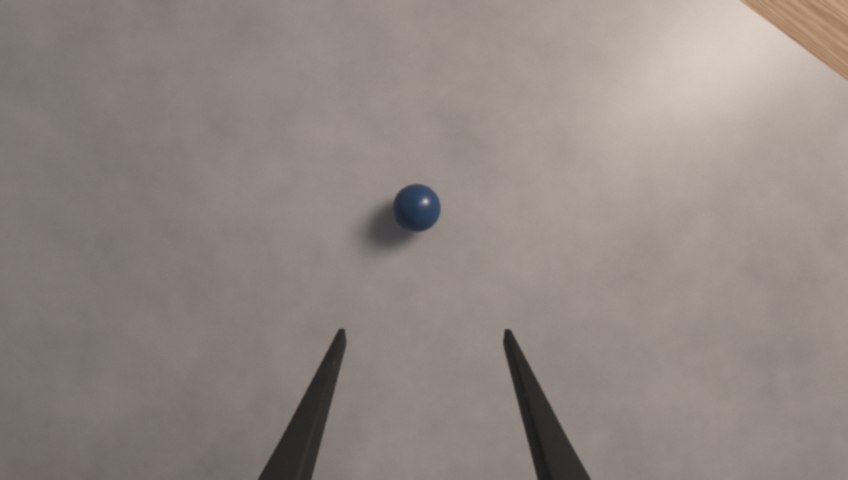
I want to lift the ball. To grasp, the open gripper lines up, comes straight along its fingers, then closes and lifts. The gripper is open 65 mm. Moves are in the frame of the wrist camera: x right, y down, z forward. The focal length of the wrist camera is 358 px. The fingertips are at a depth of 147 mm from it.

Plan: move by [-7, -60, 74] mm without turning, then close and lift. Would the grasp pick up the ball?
Yes.
